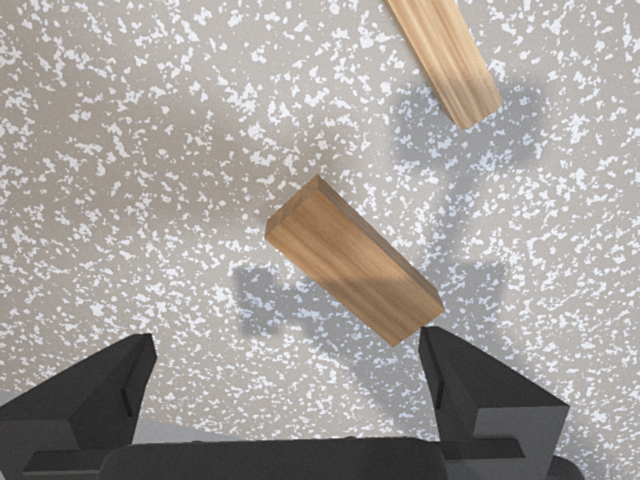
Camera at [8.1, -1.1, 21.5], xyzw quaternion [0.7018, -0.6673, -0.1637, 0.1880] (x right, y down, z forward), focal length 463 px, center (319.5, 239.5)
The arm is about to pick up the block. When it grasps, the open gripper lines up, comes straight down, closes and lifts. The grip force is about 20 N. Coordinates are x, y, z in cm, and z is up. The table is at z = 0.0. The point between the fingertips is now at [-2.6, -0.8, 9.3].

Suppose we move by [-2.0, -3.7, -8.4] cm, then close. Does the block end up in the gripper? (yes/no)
yes

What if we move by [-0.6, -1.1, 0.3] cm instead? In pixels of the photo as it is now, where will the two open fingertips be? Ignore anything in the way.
[188, 365] and [450, 359]

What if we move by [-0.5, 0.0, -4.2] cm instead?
[185, 286] and [396, 281]

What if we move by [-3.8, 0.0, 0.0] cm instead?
[166, 421] and [403, 415]

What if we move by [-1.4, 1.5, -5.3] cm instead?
[159, 288] and [358, 284]

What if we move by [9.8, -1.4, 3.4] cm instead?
[111, 52] and [623, 43]

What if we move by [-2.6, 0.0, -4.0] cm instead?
[188, 327] and [391, 322]

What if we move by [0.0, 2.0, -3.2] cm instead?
[127, 288] and [352, 283]

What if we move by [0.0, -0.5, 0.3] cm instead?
[167, 352] and [436, 346]
